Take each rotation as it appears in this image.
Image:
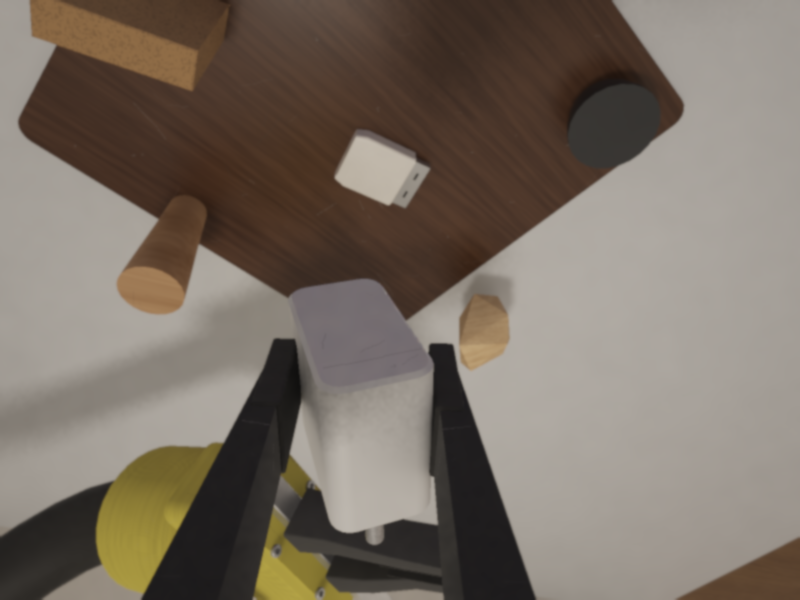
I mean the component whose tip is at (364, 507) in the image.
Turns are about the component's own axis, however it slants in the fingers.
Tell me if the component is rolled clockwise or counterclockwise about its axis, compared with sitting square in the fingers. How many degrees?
18° counterclockwise

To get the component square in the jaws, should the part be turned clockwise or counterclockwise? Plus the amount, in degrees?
18° clockwise
